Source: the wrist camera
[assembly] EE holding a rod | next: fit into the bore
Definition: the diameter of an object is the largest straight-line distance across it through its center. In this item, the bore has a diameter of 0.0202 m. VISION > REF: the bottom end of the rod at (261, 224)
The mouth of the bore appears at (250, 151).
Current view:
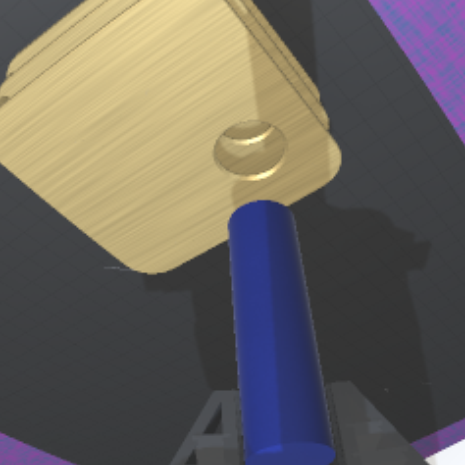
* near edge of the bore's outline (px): (246, 124)
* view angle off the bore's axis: 39°
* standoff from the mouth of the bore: 24.2 mm
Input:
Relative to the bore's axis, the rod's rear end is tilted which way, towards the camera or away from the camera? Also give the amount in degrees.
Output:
towards, 1°
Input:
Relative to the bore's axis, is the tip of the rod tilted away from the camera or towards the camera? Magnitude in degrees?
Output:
away, 1°
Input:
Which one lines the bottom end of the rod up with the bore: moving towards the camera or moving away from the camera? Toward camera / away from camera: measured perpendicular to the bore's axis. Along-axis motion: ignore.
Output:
towards
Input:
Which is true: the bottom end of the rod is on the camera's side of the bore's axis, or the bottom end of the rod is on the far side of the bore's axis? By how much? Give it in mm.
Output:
far side, 5.9 mm
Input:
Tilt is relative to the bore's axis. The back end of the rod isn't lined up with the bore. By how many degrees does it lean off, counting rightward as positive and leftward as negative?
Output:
-2°
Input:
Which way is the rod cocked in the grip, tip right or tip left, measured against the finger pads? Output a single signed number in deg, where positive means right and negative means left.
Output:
0
